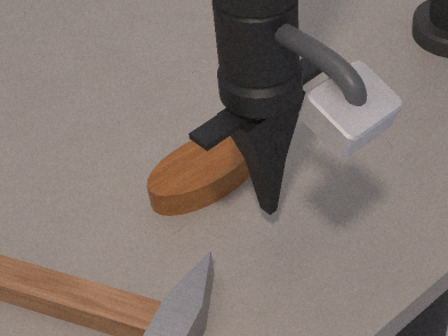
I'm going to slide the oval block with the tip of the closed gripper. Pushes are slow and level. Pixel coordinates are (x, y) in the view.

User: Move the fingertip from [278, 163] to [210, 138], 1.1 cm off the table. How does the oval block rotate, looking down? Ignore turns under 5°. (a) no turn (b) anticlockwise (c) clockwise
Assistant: b
